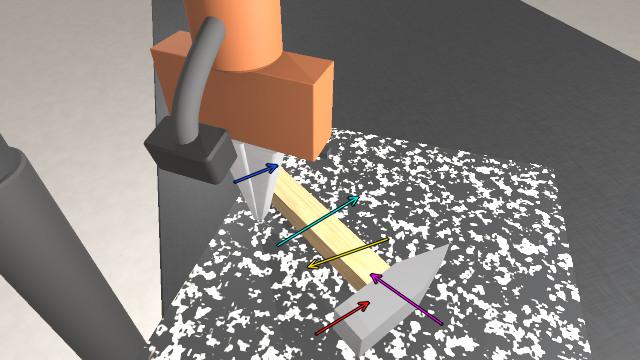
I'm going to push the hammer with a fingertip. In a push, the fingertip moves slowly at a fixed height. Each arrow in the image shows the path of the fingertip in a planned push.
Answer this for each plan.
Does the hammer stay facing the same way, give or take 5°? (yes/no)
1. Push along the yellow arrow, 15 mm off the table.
no
